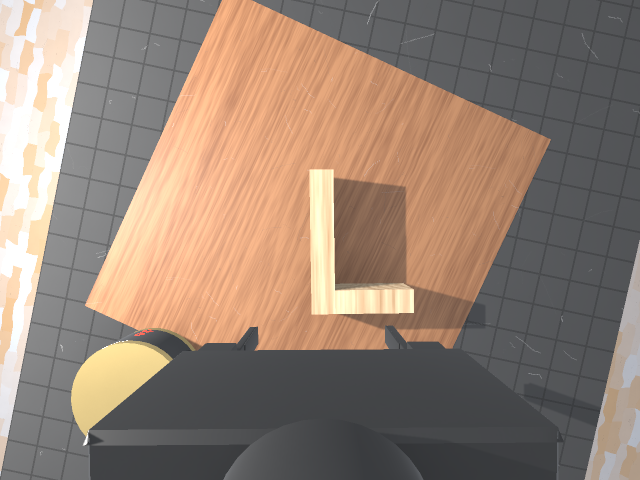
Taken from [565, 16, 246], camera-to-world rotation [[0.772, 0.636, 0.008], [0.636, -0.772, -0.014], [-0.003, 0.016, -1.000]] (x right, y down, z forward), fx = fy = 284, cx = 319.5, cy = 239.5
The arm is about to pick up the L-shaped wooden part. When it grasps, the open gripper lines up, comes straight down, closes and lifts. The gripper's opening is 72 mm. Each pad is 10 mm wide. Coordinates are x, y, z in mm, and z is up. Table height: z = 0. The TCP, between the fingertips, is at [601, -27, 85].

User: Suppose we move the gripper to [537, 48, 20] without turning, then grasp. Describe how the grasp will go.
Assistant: It's held firmly, and lifts cleanly.

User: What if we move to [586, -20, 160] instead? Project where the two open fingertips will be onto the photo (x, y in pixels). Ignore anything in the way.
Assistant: [181, 372] and [418, 370]

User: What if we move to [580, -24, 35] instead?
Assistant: [254, 290] and [351, 289]
